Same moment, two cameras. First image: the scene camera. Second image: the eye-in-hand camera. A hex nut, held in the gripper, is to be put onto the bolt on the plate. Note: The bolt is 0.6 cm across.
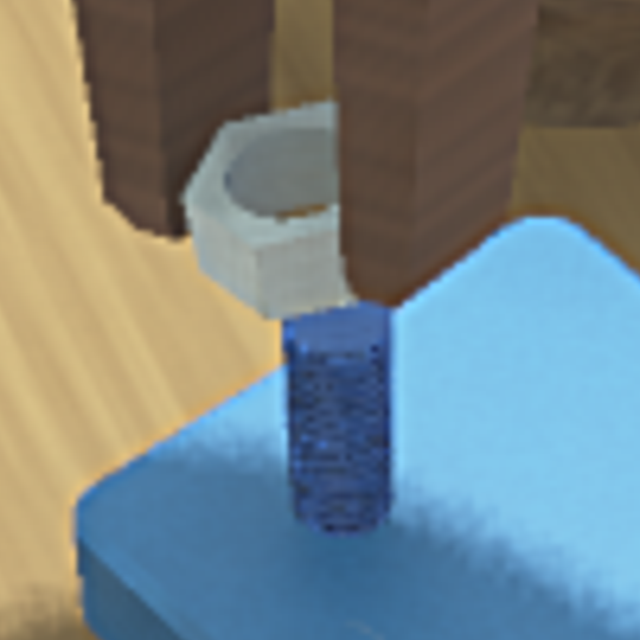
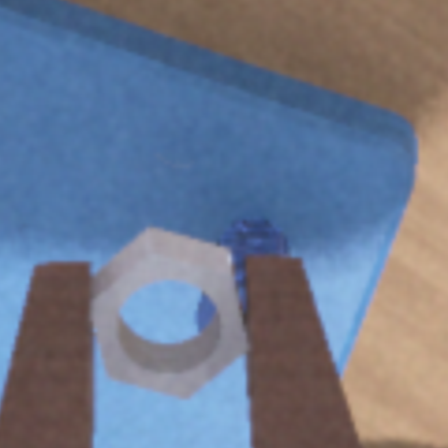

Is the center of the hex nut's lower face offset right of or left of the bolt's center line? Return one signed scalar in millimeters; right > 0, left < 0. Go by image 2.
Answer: -5.0

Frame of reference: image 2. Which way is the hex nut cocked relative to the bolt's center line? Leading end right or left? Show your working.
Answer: Leading end at (167, 297)
10 mm back along its center line: (170, 358)
If it were straight, that would be at (145, 357)
The difference has a component of 23.8 px right
At about 15.77 px/mm, that's 23.8 / 15.77 = 1.5 mm
Its back end leans asin(1.5 / 10) = 9° that way, so its leading end points left
Final answer: Left

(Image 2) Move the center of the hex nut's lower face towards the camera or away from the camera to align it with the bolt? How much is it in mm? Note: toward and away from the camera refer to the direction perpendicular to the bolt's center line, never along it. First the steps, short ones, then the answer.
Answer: Image 2: leading end at (167, 297), bolt at (234, 320)
Image 1: leading end at (309, 251), bolt at (336, 315)
Let g be the gap along the axis, d the offset away from image 2's camera, and s the offset to the right in image 2
s ≈ -5.0 mm
In image 2 it looks -0.3 mm out along the axis: 0.41 g + 0.91 d + 0.04 s = -0.3
In image 1 it looks 3.2 mm out along the axis: 0.68 g + 0.47 d + 0.56 s = 3.2
Solving: g = 12.9 mm, d = -5.9 mm
Final answer: Away, 5.9 mm
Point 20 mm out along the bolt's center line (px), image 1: (328, 35)
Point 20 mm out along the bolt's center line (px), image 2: (200, 437)
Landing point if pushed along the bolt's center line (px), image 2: (192, 233)
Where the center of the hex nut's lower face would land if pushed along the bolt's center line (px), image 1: (316, 422)

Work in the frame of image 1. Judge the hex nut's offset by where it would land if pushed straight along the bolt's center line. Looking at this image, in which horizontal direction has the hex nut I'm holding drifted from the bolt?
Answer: To the left.
